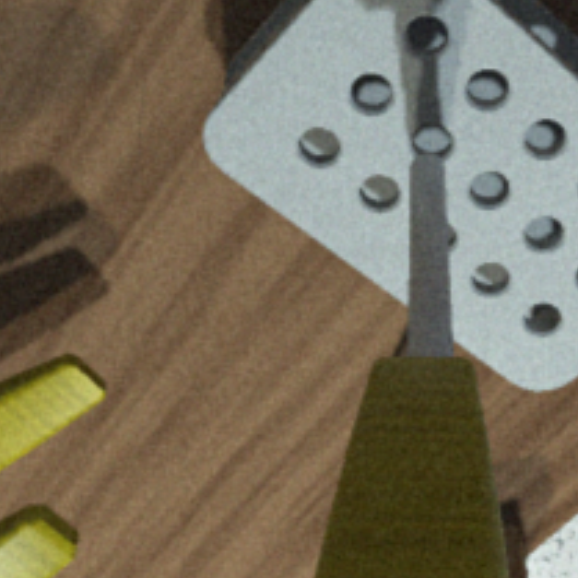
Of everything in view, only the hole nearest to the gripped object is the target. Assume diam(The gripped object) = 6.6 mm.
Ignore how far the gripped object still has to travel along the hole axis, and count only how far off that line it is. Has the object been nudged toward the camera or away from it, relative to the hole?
Away from it
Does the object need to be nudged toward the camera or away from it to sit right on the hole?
Toward it
